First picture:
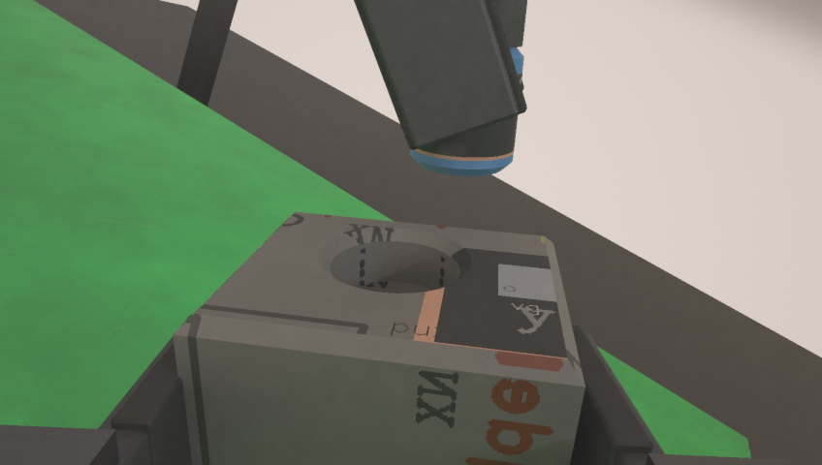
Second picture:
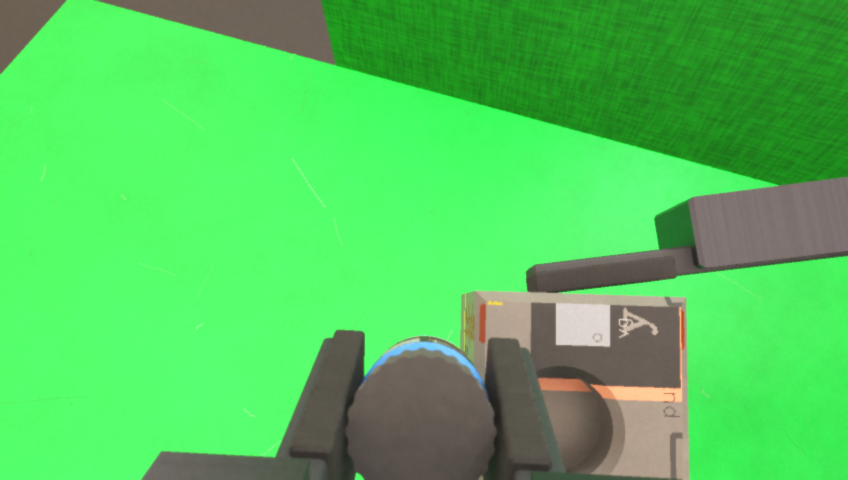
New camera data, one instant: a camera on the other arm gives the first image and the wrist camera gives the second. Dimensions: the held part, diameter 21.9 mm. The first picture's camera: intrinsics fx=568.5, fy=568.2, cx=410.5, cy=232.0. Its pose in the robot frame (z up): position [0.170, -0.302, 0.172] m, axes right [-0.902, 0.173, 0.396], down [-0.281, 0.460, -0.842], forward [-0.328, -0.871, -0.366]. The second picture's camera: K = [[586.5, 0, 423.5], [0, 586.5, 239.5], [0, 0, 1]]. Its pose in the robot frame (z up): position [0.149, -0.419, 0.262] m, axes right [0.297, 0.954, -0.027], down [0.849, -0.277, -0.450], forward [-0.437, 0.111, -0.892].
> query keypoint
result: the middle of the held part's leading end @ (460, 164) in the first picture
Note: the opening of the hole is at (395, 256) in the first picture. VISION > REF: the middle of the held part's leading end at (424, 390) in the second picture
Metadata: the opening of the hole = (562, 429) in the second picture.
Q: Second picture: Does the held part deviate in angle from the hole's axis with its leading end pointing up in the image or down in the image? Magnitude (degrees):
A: 0°
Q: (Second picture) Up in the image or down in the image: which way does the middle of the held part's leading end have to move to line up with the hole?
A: down
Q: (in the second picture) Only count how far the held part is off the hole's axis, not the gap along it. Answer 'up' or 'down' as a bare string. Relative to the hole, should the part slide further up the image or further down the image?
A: down
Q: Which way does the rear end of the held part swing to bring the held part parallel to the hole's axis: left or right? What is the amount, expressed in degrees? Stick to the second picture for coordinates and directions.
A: 0°
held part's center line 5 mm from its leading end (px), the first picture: (462, 141)
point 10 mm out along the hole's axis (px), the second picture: (573, 440)
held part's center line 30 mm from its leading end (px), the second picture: (421, 420)
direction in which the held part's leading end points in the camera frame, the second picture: [0.01, 0.10, 0.99]
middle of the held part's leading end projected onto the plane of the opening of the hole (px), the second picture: (424, 383)
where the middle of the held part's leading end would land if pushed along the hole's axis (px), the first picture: (457, 206)
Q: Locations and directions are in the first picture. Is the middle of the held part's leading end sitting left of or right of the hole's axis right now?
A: right
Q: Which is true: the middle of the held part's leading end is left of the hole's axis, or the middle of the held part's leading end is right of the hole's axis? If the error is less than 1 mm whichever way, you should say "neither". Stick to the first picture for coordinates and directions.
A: right
